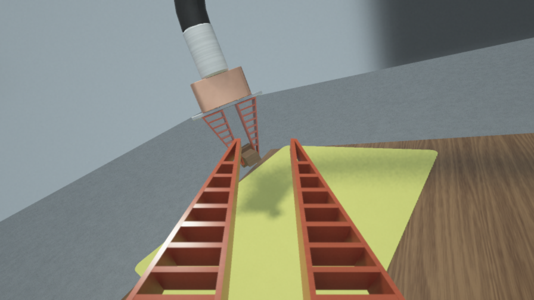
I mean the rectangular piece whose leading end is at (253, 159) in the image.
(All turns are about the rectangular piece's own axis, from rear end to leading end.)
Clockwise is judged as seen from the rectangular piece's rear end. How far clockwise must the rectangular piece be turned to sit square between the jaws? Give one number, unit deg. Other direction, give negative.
-8
